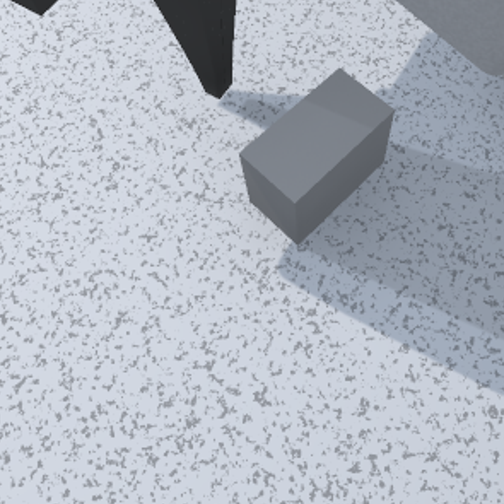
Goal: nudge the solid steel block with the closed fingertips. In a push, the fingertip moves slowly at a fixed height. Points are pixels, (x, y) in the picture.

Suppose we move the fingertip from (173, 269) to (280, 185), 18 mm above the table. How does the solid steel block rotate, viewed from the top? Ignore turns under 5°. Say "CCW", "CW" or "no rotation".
no rotation
